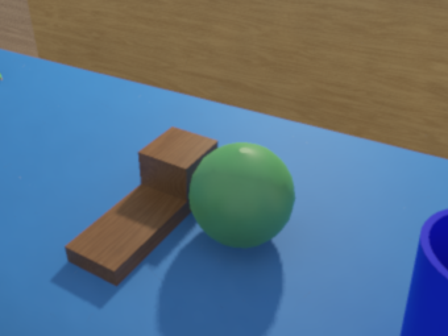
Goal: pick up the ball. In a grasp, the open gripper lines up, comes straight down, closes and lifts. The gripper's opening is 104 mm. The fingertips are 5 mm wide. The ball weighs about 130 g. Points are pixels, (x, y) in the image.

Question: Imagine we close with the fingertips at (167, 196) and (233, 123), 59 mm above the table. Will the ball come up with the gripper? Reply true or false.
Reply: false
